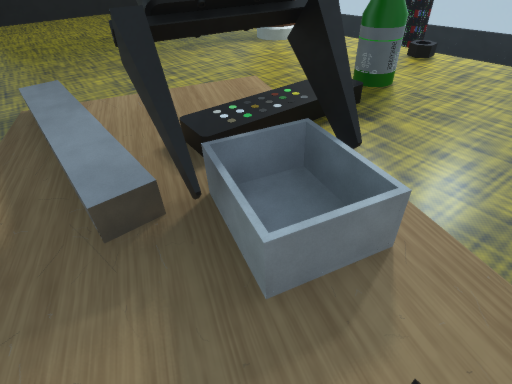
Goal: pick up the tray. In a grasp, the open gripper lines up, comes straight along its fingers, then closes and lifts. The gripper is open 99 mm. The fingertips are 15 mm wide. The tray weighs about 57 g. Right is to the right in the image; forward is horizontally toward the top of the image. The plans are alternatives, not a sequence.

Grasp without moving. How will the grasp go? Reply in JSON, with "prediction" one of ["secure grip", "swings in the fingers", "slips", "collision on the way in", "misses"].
{"prediction": "secure grip"}

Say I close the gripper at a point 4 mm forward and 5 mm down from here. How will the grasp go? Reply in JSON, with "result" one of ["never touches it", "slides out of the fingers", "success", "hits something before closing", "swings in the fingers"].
{"result": "success"}

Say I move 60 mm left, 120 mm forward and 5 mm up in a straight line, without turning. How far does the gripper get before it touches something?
All the way

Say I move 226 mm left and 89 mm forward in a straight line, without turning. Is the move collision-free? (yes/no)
no

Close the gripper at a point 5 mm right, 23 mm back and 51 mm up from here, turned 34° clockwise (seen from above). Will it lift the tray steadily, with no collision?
No

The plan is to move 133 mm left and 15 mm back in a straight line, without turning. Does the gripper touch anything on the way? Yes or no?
Yes

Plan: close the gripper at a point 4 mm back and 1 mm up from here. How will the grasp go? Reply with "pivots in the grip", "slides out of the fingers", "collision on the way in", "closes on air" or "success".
success

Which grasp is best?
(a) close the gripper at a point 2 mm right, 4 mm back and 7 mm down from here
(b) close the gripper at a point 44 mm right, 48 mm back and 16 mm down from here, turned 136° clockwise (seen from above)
(a)

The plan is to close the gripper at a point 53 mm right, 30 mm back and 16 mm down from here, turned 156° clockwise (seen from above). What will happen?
It slips out as the fingers close.

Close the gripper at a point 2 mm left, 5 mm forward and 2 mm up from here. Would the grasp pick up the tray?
Yes
